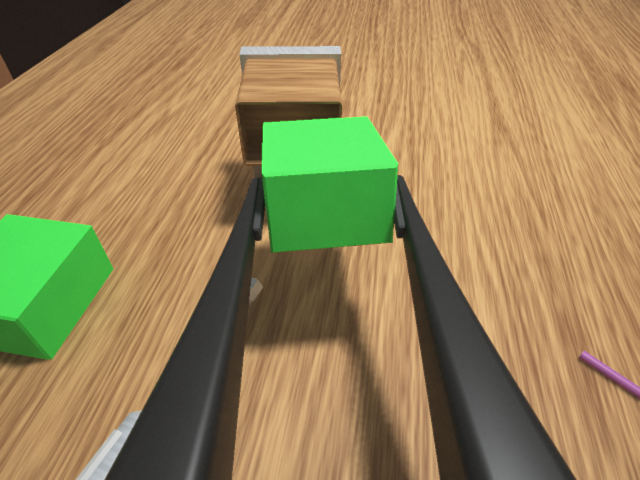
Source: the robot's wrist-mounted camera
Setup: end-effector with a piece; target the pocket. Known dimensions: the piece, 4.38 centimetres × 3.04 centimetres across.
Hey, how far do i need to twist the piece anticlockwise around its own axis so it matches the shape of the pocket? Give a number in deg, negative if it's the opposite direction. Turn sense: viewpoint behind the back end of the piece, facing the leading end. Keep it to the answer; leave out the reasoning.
-1
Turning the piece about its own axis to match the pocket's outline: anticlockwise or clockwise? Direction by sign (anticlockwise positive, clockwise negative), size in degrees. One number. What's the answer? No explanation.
-1
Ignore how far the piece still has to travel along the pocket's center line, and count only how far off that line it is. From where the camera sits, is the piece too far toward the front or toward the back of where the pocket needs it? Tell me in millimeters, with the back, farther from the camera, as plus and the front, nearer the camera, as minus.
-1.1 mm
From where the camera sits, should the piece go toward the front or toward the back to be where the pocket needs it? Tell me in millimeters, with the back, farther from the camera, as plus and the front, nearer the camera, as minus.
+1.1 mm
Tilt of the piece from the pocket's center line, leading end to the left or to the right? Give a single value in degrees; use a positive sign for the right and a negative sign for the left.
-4
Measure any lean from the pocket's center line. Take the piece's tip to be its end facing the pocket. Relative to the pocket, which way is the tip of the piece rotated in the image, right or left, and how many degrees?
Left, 4 degrees
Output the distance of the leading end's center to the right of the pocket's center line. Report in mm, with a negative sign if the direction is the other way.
12.0
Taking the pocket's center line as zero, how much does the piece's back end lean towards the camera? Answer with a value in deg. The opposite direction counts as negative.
13
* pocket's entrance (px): (290, 135)
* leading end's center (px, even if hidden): (316, 153)
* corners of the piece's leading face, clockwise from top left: (265, 124), (364, 118), (363, 179), (271, 186)
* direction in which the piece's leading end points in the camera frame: [-0.10, -0.53, 0.84]
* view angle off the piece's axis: 22°
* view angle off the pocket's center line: 32°
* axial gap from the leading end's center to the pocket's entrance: 15.9 mm
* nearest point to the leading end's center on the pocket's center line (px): (289, 155)
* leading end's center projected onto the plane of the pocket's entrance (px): (316, 133)
